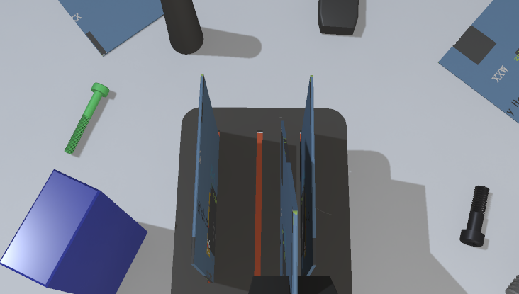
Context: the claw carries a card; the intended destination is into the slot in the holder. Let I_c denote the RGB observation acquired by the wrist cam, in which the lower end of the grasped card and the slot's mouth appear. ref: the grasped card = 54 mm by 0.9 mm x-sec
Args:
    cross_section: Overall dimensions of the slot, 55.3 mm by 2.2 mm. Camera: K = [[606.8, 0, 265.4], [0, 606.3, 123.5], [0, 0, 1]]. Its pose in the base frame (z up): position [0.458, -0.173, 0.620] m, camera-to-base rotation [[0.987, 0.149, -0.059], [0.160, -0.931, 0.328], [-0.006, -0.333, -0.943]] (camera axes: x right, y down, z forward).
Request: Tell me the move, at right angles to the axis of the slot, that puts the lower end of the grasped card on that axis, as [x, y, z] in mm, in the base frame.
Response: [-8.5, 4.0, 0.0]

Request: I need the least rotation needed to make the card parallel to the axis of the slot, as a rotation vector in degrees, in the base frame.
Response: [-30, -5, 0]

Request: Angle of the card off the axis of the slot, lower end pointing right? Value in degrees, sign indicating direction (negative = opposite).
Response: 0

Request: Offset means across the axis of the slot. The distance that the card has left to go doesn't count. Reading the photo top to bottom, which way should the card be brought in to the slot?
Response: Toward the top

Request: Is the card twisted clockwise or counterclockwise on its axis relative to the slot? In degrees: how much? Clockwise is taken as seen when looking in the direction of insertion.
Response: Counterclockwise, 1 degree

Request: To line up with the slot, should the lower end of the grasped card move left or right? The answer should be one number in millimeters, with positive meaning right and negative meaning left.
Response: -7.8

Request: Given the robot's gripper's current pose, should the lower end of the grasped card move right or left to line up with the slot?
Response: Left

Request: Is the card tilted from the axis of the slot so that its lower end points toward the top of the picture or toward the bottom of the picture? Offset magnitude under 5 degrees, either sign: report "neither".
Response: Up

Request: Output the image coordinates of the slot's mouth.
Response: (258, 203)

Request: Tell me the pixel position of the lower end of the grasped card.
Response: (281, 204)

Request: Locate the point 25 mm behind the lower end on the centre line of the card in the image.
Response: (284, 233)

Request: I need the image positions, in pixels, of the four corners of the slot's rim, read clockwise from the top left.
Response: (256, 130), (262, 130), (260, 283), (253, 283)

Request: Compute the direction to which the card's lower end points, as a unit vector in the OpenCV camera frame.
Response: [0.00, -0.18, 0.98]

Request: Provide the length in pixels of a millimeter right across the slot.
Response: 2.8

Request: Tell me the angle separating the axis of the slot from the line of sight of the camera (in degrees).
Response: 12 degrees

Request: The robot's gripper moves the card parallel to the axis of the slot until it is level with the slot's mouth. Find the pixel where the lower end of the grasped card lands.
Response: (280, 218)
